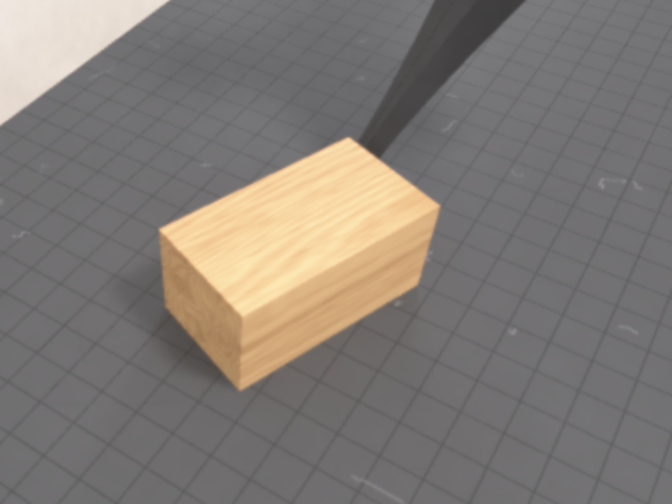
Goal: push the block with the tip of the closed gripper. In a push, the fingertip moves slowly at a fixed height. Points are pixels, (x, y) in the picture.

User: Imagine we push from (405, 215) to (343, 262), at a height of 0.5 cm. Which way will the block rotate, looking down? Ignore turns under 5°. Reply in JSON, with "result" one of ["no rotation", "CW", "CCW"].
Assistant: {"result": "no rotation"}
